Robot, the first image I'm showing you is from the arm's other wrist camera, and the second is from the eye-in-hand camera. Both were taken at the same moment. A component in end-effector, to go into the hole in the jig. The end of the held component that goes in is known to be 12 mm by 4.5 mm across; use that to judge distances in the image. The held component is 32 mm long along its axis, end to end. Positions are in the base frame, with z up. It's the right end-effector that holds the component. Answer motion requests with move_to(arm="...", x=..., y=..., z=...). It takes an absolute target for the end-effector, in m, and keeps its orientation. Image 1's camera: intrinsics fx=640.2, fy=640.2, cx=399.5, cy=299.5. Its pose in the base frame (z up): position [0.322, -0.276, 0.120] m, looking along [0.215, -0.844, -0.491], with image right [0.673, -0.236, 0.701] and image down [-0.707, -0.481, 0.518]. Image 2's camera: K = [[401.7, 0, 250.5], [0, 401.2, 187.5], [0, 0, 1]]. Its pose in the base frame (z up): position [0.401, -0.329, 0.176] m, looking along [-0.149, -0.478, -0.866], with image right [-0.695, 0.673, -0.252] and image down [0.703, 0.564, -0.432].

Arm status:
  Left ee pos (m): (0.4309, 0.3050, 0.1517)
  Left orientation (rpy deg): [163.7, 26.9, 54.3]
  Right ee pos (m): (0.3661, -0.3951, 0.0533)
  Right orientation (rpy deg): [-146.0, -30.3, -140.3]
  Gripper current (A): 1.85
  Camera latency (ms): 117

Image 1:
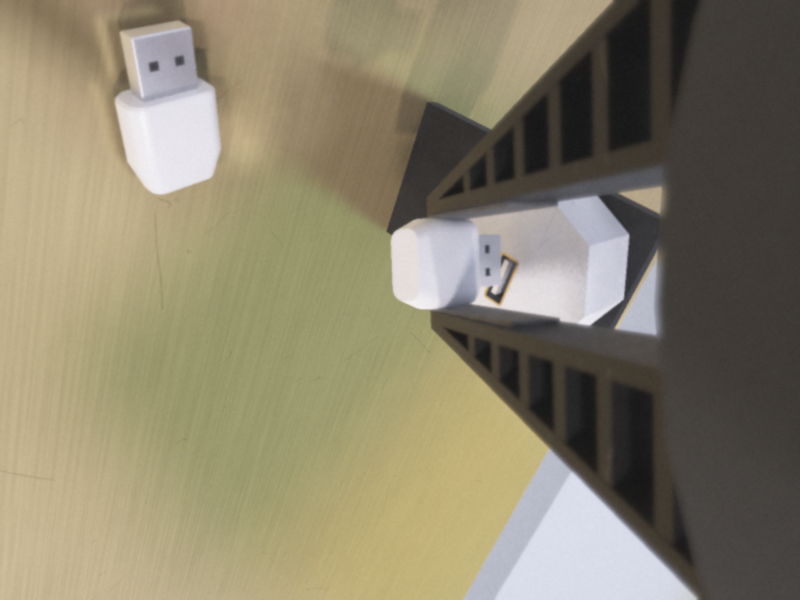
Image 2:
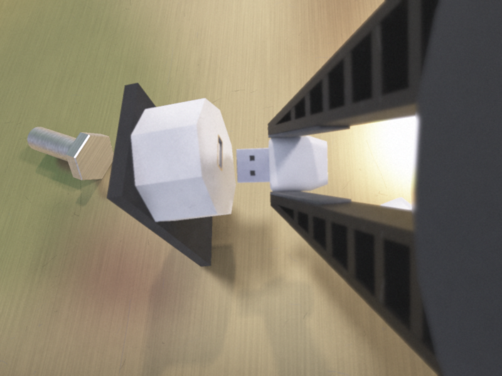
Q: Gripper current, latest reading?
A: 1.85 A
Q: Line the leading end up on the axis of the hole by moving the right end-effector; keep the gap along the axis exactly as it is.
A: move_to(arm="right", x=0.3617, y=-0.3998, z=0.0540)
